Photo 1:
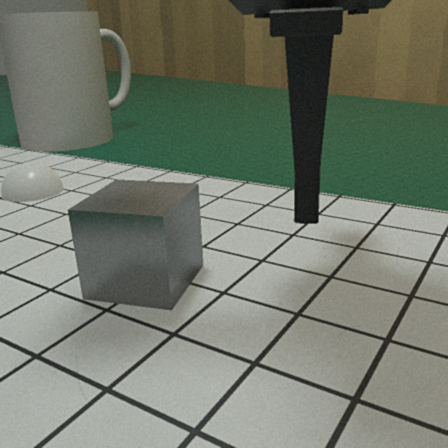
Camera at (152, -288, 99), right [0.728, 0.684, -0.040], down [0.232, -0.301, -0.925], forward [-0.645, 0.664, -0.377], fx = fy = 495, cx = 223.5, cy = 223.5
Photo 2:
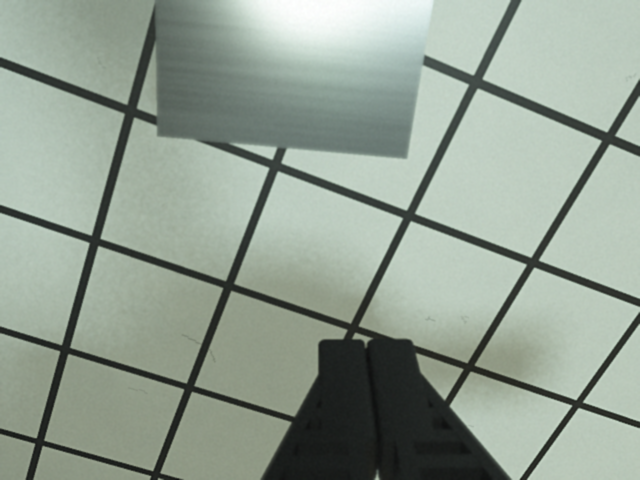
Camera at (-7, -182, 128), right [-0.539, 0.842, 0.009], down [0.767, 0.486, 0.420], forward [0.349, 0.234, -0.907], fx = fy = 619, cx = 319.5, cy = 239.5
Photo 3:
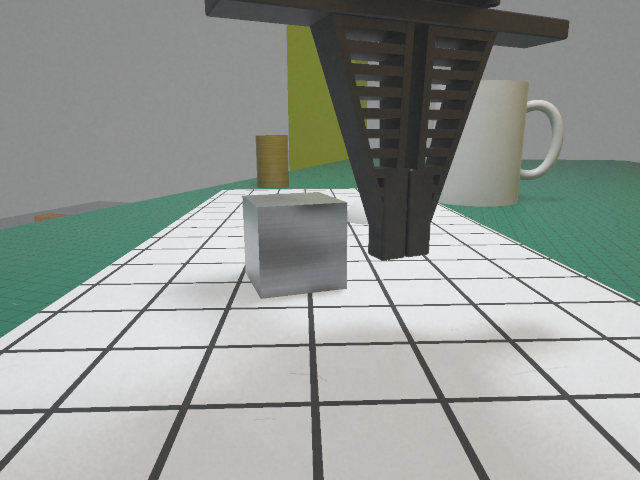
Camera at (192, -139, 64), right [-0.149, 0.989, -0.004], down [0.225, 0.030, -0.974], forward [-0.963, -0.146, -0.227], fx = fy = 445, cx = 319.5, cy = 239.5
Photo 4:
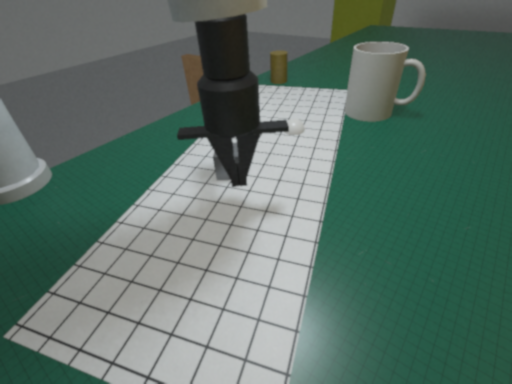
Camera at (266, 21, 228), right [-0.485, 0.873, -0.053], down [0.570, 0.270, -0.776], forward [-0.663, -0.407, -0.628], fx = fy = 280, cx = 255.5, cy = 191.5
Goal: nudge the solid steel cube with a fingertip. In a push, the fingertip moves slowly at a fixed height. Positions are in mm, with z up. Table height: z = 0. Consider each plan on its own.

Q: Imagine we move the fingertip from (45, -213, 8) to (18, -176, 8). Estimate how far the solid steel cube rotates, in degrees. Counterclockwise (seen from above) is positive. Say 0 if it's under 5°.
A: 46

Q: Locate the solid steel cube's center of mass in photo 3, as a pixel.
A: (292, 240)

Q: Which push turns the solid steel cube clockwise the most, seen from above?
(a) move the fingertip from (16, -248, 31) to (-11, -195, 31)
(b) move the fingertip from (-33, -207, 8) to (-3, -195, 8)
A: (a)

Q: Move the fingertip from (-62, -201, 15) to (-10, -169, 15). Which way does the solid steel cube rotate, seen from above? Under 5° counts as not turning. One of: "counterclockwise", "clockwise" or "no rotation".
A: clockwise

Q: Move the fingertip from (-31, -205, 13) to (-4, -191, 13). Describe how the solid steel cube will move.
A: It slides, and turns counterclockwise by about 5° (seen from above).

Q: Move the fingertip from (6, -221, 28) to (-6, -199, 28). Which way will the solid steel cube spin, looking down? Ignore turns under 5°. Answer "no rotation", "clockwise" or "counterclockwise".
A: clockwise

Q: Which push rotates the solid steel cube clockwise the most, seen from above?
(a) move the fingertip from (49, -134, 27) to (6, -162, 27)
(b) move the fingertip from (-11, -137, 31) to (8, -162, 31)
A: (b)
